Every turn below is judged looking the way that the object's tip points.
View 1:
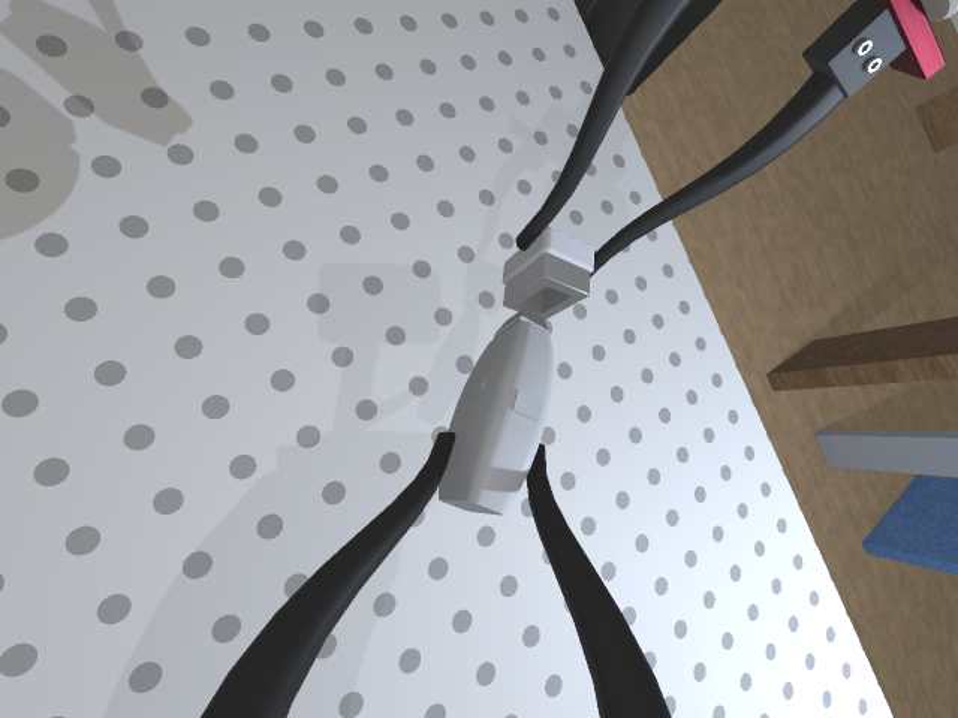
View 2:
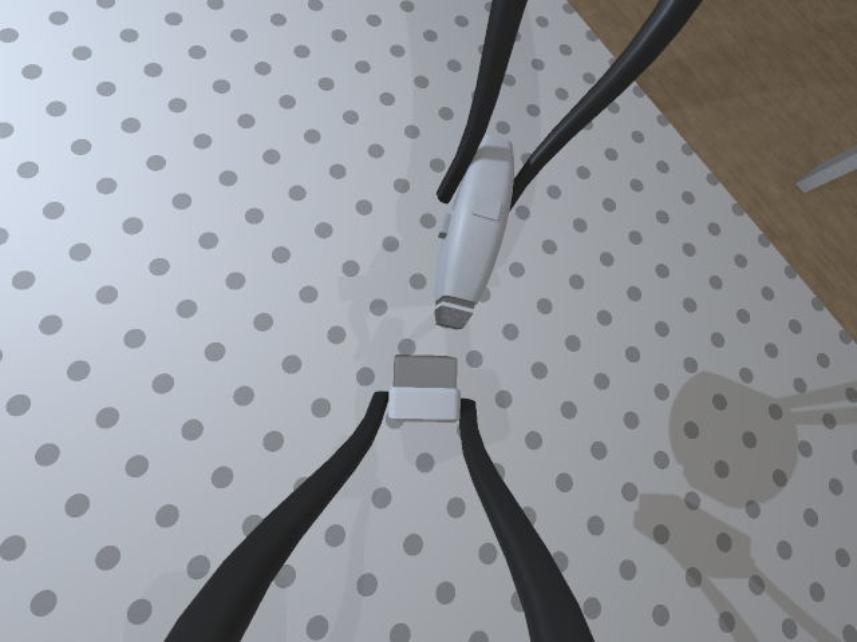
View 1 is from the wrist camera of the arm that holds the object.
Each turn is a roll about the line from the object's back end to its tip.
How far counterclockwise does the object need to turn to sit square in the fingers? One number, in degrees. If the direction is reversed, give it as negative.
29

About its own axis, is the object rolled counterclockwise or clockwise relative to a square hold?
clockwise
